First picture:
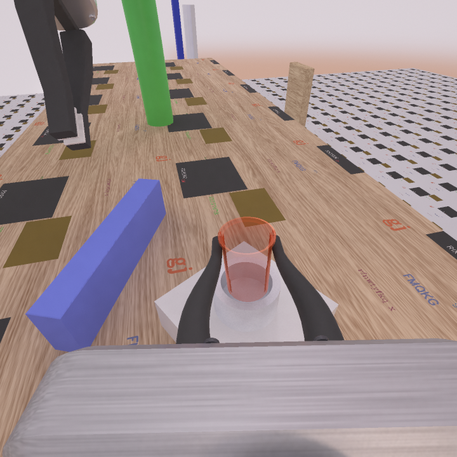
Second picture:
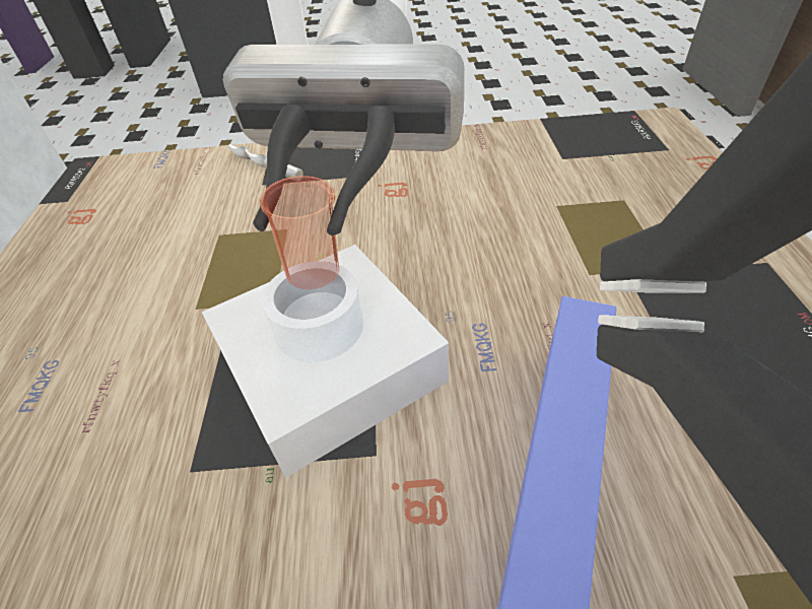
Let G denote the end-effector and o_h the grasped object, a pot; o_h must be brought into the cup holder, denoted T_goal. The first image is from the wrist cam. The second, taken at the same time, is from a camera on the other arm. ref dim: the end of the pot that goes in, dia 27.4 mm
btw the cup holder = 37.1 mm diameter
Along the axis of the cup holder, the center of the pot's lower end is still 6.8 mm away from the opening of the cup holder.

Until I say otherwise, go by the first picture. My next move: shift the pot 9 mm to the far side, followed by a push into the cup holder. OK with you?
Not yet. Tilt the pot's top 3 degrees right, pivoting on its lower end. Then make that move, and slide it straight in.
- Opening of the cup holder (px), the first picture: x=246, y=280
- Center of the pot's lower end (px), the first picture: x=247, y=284
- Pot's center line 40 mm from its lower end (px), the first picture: x=246, y=240
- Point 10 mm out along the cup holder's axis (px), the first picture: x=246, y=271
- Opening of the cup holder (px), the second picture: x=309, y=292
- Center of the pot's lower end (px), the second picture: x=312, y=270
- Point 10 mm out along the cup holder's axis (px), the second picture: x=306, y=278
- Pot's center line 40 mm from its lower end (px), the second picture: x=299, y=205
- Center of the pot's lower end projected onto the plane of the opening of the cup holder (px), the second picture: x=315, y=280
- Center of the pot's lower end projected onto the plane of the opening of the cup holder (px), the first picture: x=247, y=291
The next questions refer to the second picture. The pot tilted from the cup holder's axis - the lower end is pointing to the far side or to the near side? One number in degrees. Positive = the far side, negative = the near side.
1
